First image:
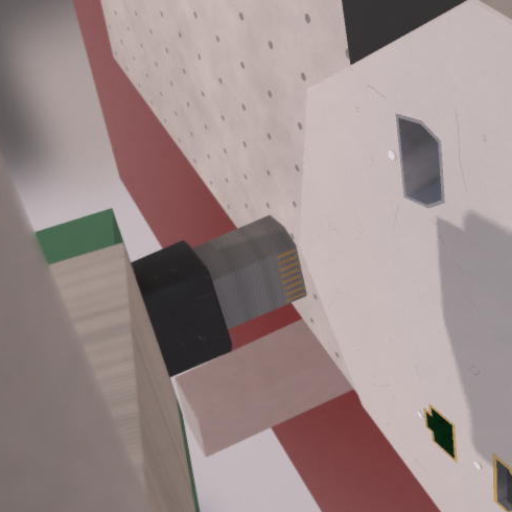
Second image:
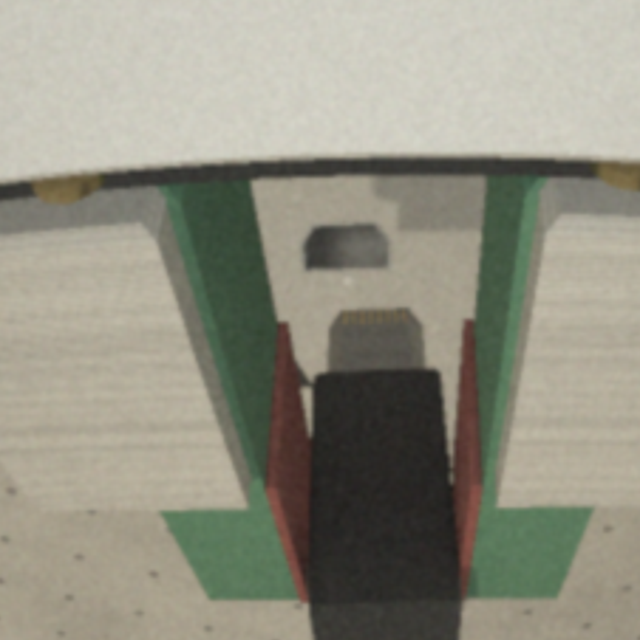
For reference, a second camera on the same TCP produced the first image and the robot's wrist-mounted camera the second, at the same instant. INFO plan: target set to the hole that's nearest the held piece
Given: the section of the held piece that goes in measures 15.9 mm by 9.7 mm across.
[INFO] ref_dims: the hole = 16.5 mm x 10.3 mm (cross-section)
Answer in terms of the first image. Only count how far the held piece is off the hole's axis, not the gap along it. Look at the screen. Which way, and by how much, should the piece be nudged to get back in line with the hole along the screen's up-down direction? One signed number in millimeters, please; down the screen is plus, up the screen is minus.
-6.1 mm
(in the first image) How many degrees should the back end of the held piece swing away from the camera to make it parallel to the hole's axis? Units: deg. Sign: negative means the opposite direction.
-2.9
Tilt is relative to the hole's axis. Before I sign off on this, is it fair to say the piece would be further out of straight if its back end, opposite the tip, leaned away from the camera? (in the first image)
Yes
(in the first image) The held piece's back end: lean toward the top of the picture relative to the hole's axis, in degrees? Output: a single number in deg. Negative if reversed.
1.4
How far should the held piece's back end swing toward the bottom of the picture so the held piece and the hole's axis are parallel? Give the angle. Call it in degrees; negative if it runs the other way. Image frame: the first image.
1.4
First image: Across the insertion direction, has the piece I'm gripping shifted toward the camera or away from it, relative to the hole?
It has shifted away from the camera.
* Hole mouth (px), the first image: (420, 164)
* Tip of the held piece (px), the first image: (290, 260)
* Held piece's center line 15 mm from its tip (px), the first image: (216, 291)
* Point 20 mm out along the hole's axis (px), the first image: (324, 208)
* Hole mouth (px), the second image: (345, 247)
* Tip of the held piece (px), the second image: (375, 329)
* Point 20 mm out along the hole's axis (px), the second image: (344, 308)
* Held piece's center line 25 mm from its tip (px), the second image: (379, 439)
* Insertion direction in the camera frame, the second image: [-0.03, -0.78, 0.62]
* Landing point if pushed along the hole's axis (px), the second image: (373, 234)
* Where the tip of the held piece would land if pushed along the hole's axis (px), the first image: (432, 194)
